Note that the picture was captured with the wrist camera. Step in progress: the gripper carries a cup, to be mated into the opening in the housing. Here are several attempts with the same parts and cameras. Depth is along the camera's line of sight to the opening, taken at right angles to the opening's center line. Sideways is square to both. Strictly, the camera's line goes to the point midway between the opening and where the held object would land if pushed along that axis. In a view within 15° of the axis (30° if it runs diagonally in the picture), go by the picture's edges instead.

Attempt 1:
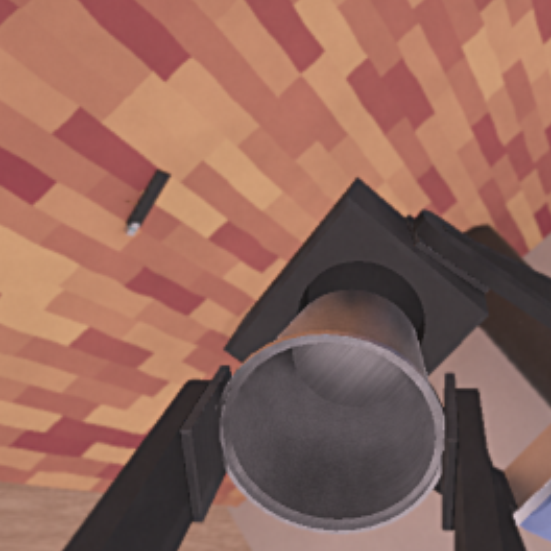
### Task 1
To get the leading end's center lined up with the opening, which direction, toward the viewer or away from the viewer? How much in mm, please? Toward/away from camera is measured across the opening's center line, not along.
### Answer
0.0 mm

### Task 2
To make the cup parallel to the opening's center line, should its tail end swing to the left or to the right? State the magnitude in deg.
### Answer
0°

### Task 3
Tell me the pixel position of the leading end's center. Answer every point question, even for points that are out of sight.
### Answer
(354,351)

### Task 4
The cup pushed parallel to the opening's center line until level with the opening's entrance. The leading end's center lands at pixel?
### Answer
(361,323)

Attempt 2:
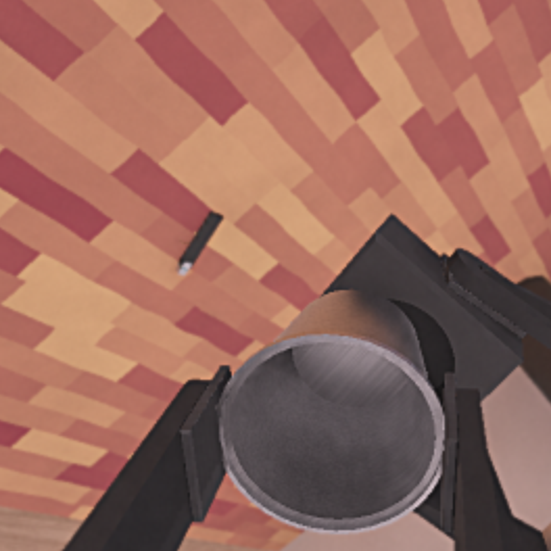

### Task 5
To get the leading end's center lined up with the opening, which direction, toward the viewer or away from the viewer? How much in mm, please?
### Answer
away, 1.4 mm

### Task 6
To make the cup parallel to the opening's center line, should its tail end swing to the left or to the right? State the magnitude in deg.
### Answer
left, 6°

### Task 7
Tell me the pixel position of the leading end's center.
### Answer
(354,351)

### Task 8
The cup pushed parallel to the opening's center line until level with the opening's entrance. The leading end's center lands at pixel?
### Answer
(357,345)

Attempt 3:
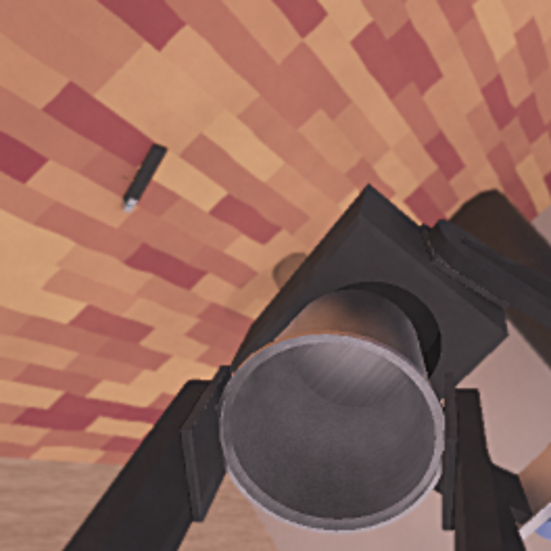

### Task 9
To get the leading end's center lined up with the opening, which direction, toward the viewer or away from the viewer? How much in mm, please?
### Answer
away, 0.4 mm

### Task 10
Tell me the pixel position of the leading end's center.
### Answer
(354,351)

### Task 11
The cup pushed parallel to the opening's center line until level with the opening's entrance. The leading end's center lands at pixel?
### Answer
(356,339)

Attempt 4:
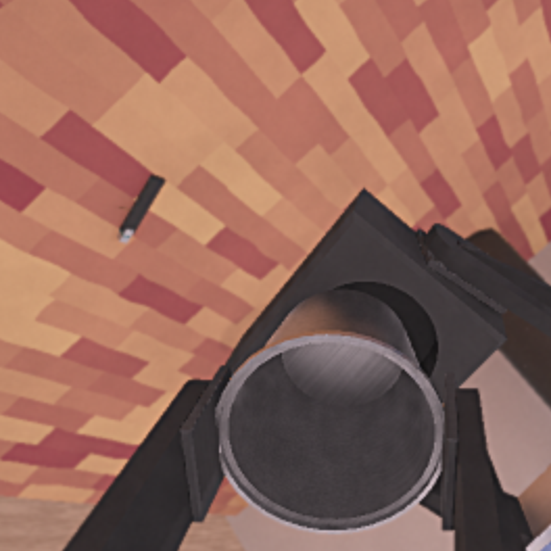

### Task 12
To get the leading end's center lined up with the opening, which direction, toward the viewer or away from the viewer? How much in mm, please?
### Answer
toward, 2.0 mm

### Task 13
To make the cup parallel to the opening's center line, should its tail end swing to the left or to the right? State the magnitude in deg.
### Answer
left, 3°

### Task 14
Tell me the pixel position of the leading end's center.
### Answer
(343,351)

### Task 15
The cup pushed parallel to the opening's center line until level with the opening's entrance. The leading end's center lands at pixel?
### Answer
(344,349)

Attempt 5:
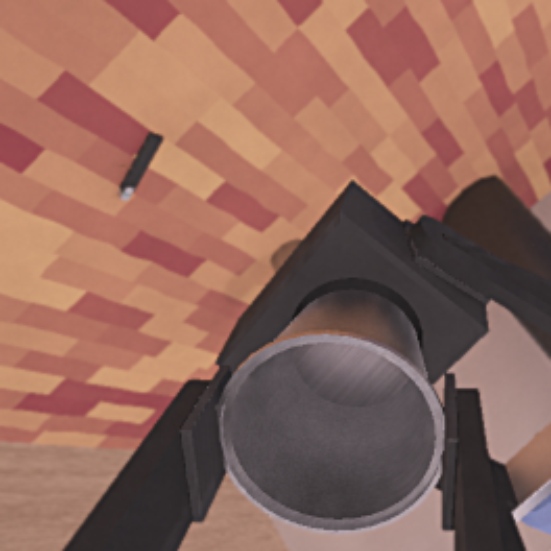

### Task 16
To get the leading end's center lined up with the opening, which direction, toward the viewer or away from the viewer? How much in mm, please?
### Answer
away, 2.3 mm

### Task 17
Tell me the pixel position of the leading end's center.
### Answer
(354,351)

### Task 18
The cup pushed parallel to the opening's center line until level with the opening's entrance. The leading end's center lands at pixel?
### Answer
(358,332)

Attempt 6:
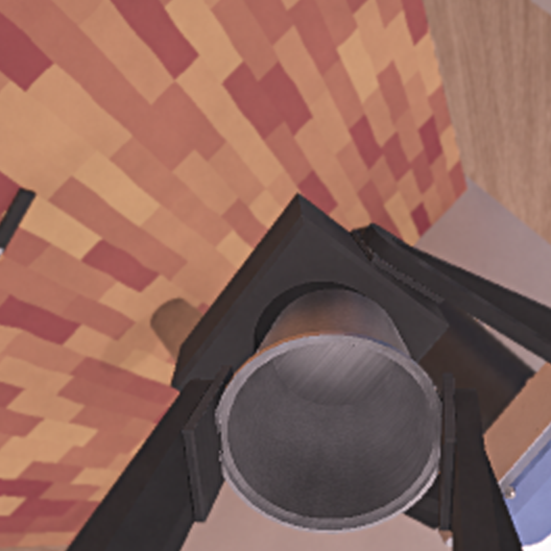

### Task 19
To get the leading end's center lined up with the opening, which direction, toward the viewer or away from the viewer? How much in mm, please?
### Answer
away, 2.3 mm

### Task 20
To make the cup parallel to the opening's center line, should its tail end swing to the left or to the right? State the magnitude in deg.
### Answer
right, 6°

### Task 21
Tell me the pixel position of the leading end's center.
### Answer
(334,350)

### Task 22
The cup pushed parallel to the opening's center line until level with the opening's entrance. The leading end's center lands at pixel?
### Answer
(331,335)

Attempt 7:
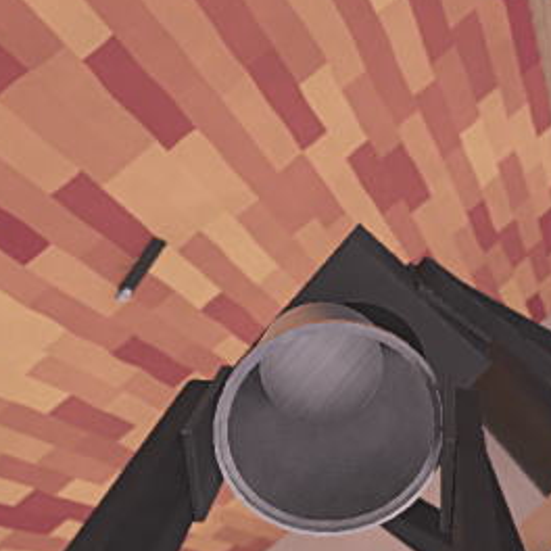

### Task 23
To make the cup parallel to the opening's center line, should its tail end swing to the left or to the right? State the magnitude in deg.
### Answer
left, 11°

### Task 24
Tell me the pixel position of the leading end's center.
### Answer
(322,365)

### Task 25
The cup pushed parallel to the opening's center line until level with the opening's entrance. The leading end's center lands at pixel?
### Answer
(325,359)

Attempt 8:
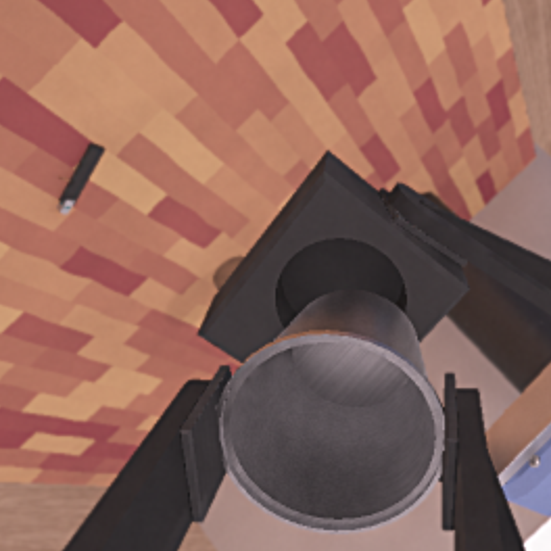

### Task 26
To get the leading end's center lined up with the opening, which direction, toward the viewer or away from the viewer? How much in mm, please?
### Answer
toward, 6.0 mm

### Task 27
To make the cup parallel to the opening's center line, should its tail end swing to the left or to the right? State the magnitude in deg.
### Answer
right, 6°

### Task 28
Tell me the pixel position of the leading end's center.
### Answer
(354,351)

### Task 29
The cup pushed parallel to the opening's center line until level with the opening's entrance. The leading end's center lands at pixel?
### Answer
(354,321)
